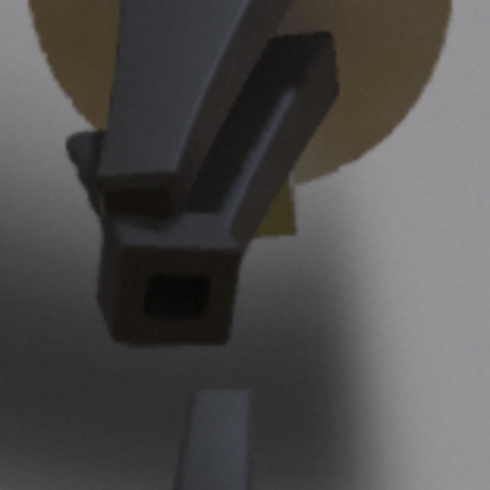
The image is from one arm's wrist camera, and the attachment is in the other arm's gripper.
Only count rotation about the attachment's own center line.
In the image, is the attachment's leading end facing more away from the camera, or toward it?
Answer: toward

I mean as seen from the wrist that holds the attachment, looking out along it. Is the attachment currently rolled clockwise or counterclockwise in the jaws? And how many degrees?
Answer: 16 degrees counterclockwise

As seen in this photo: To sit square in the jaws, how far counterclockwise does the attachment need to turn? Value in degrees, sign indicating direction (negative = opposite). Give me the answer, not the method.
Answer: 16

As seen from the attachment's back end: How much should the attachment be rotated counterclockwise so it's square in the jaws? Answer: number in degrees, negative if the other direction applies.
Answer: -16
